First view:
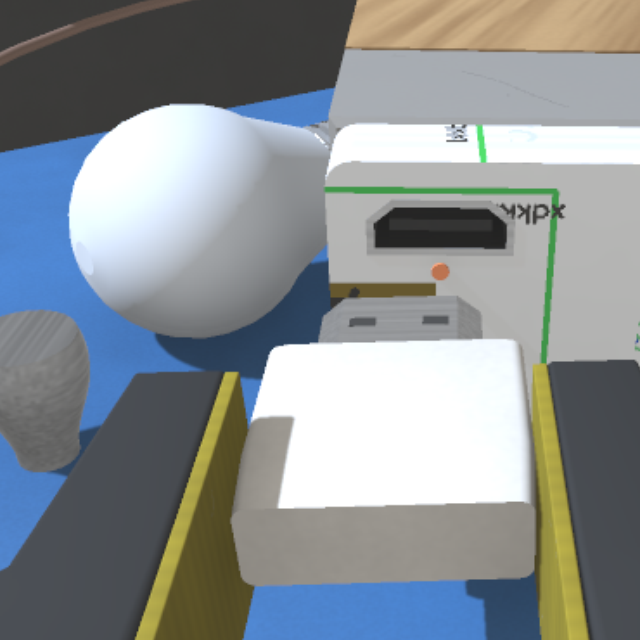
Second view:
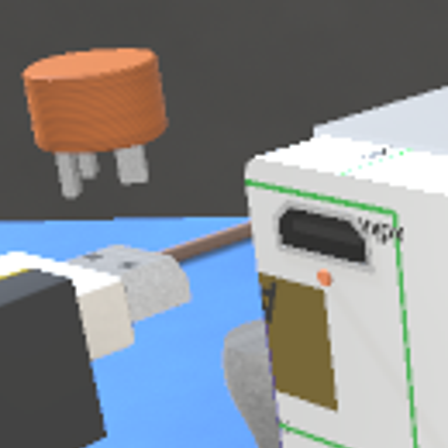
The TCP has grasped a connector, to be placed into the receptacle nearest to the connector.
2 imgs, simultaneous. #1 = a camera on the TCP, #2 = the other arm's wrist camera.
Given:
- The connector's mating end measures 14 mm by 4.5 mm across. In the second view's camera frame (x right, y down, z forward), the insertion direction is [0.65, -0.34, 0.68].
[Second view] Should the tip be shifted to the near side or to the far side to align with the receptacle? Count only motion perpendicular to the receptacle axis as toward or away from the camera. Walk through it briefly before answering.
The second view: tip at (149, 269), receptacle at (320, 234)
The first view: tip at (402, 317), receptacle at (440, 228)
Let g be the gap along the axis, d the offset away from the second view's camera, and s the offset downward in the second view
s ≈ -2.8 mm
In the second view it looks 18.1 mm out along the axis: 0.78 g + 0.63 d + 0.01 s = 18.1
In the first view it looks -3.6 mm across the axis (right is positive): -0.94 d + 0.35 s = -3.6
Solving: g = 21.0 mm, d = 2.8 mm
Answer: Near side

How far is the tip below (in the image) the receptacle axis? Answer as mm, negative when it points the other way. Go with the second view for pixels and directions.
-2.8

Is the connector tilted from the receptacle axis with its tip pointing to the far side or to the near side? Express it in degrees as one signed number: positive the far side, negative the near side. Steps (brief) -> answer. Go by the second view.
If it were straight, the connector would be seen about 58° from end-on
It's seen about 59° from end-on
Its rear end leans 59 - 58 = 1° to the far side, so its tip points to the near side
Answer: -1
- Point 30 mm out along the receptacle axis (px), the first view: (444, 390)
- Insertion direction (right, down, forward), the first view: [-0.04, -0.50, 0.87]
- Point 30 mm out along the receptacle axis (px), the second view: (101, 317)
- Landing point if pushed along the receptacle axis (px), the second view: (297, 216)
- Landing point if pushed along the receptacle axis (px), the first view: (407, 214)
